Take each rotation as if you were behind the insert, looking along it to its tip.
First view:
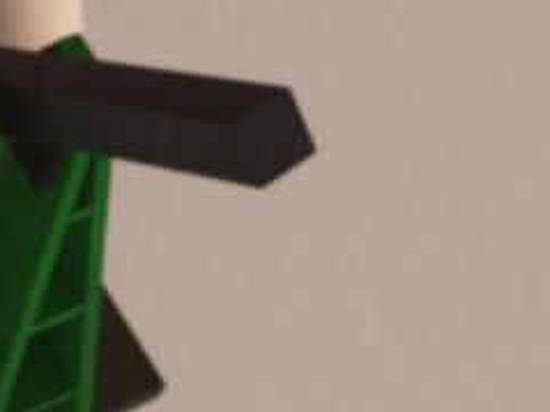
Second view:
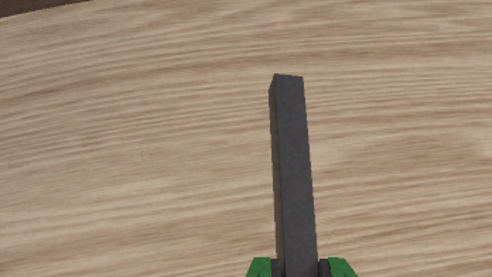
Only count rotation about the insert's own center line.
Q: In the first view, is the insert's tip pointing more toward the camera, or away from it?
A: toward
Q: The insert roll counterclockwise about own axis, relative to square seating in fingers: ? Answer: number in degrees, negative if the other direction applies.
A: -11
